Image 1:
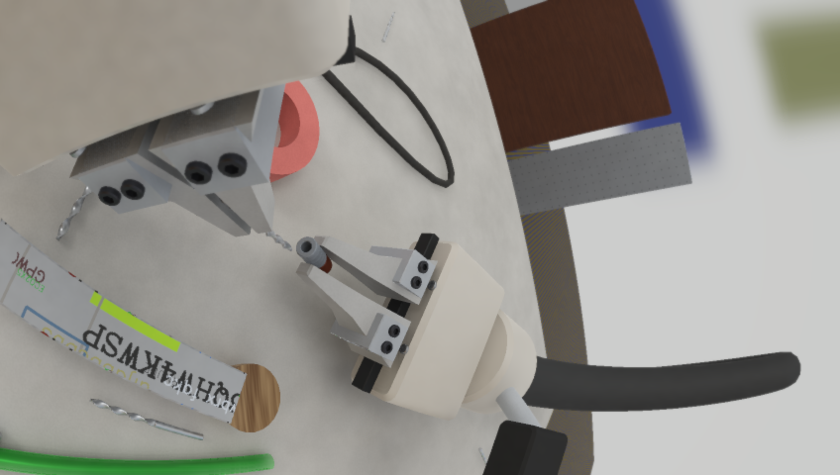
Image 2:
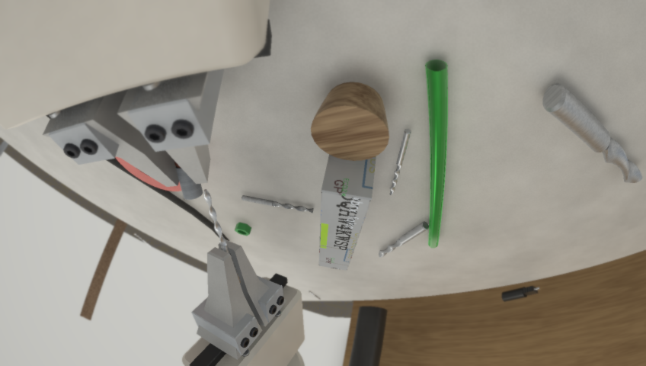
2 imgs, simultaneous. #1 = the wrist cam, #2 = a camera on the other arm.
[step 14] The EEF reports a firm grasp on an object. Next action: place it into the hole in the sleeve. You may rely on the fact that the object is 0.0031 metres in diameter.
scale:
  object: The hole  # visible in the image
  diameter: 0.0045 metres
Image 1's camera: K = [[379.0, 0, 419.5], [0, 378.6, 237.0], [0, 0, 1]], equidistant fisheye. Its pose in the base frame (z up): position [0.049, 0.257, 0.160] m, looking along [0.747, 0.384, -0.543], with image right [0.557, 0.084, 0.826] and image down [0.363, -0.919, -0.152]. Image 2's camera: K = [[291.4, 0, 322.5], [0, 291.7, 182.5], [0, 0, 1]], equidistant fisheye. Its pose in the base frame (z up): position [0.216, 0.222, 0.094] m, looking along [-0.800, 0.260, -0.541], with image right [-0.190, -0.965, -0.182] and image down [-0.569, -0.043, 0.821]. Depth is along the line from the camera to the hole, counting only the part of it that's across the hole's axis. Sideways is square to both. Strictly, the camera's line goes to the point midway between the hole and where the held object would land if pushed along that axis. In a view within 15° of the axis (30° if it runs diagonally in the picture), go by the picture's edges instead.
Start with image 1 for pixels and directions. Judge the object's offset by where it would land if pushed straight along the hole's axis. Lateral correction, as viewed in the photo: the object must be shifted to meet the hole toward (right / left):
Right
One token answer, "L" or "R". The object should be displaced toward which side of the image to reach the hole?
R
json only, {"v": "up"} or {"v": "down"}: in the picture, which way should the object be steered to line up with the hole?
{"v": "up"}
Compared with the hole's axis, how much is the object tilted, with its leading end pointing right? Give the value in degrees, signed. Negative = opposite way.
-1
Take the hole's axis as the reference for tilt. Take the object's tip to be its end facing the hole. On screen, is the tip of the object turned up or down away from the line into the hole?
up
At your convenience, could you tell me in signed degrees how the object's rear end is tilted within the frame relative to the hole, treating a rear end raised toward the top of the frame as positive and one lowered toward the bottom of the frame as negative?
-6°
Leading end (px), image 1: (289, 248)
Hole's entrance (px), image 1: (306, 246)
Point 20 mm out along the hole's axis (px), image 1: (287, 225)
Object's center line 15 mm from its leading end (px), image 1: (274, 237)
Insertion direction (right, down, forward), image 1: [0.05, 0.39, 0.92]
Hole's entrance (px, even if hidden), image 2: (193, 195)
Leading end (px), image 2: (205, 190)
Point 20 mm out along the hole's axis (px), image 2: (204, 235)
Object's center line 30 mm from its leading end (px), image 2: (224, 247)
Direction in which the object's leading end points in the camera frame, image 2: [-0.16, -0.92, -0.36]
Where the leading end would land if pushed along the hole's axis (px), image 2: (205, 189)
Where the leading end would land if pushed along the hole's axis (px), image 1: (289, 249)
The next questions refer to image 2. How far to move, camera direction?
4 mm toward the camera.
